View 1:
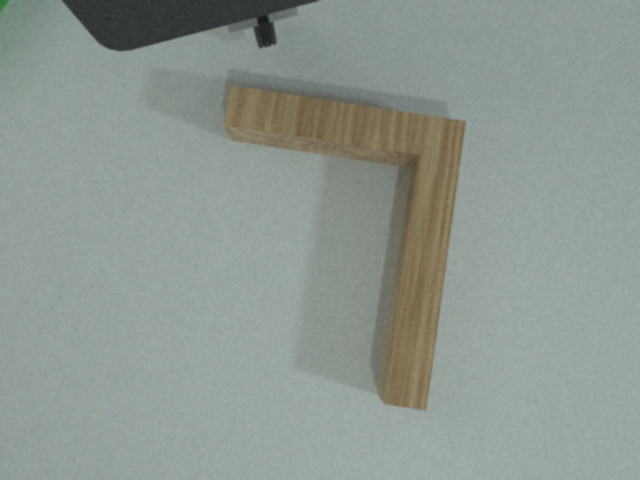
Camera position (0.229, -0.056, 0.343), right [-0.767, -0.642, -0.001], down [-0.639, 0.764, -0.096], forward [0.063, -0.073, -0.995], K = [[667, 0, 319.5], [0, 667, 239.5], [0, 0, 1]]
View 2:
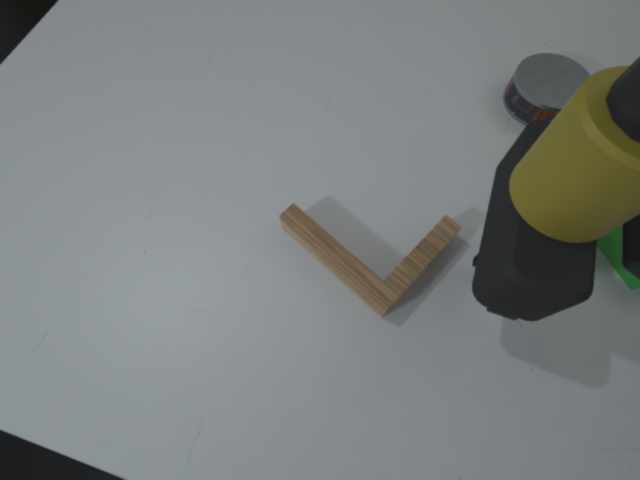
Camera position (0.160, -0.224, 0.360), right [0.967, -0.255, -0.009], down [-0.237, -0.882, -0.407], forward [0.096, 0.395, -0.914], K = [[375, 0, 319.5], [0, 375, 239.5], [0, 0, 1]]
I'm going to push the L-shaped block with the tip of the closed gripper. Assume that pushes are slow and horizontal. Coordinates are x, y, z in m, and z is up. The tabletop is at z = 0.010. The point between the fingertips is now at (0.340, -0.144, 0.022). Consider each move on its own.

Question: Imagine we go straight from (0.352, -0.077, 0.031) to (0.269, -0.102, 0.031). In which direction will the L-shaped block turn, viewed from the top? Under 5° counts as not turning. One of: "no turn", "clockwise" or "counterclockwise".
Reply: no turn

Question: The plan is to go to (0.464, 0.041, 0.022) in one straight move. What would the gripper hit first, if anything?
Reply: The can

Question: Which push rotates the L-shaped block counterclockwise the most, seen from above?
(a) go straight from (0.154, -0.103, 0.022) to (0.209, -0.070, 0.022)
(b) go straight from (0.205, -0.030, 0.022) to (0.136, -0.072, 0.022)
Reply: (b)
